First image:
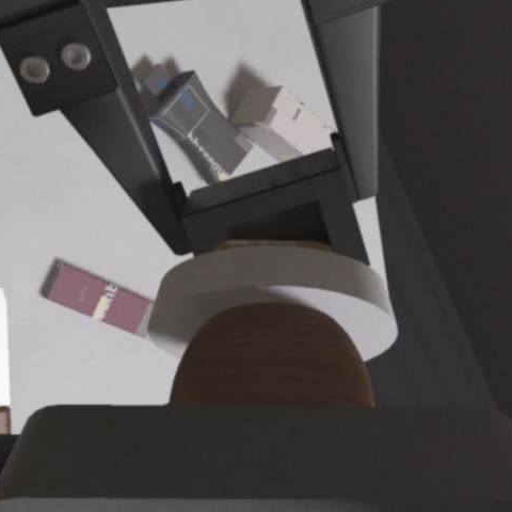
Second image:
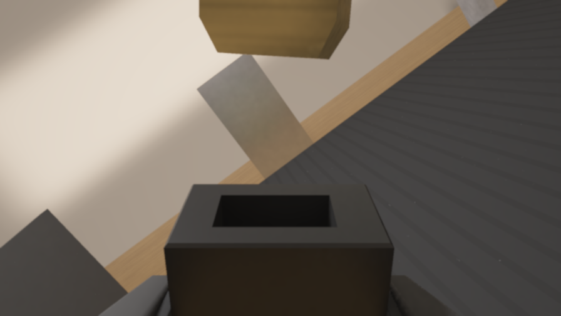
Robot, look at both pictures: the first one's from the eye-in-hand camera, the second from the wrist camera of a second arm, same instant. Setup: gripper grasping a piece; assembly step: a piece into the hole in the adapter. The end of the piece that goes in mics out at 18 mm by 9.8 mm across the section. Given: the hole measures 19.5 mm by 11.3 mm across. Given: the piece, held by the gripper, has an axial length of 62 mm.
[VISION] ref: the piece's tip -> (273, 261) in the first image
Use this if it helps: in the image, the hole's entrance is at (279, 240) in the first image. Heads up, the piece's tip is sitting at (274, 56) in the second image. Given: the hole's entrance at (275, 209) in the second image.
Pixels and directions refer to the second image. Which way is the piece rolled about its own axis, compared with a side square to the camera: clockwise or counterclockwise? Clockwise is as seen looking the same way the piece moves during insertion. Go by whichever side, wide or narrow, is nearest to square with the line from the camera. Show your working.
Across its leading end, its midline runs from (228, 53) to (323, 59)
Square to the camera, that would run from (224, 53) to (324, 59)
So it's rolled about 19° clockwise
So: Clockwise
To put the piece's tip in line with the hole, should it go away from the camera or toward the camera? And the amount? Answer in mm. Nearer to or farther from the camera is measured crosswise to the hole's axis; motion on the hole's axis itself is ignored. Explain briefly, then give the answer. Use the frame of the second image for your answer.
The second image: leading end at (274, 56), hole at (275, 209)
The first image: leading end at (273, 261), hole at (279, 240)
Let g be the gap along the axis, d the offset away from the second image's camera, and s the offset to the right in the second image
s ≈ 0.0 mm
In the second image it looks 20.8 mm out along the axis: 0.88 g + 0.47 d = 20.8
In the first image it looks 3.4 mm out along the axis: 0.28 g + 0.93 d + 0.25 s = 3.4
Solving: g = 25.8 mm, d = -4.1 mm
So: Away, 4.1 mm
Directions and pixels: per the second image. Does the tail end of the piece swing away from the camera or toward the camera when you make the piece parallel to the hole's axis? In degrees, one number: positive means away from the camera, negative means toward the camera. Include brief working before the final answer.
If it were straight, the piece would be seen about 82° from end-on
It's seen about 90° from end-on
Its tail end leans 90 - 82 = 8° away from the camera, so its leading end points toward the camera
So: -8
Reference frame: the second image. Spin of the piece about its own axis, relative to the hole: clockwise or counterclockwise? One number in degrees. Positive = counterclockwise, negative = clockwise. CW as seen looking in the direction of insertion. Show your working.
Across its leading end, its midline runs from (228, 53) to (323, 59)
Matched to the hole, that would run from (224, 53) to (324, 59)
So it's rolled about 18° clockwise
So: -18
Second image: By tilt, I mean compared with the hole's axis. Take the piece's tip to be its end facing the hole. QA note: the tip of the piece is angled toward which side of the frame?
Left
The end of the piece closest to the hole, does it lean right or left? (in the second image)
It leans left.
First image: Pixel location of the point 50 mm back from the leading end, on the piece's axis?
(270, 484)
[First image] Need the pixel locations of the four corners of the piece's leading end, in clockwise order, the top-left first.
(231, 240), (315, 241), (314, 281), (232, 280)
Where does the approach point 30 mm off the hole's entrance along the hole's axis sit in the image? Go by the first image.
(282, 292)
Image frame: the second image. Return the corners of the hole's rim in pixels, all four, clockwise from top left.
(221, 195), (329, 195), (337, 227), (211, 227)
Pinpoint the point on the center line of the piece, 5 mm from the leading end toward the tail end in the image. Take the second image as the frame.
(276, 17)
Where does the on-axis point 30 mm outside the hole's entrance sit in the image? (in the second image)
(274, 21)
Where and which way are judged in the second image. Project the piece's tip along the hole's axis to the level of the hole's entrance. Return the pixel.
(275, 222)
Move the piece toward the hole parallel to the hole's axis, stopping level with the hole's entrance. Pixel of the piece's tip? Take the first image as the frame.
(272, 221)
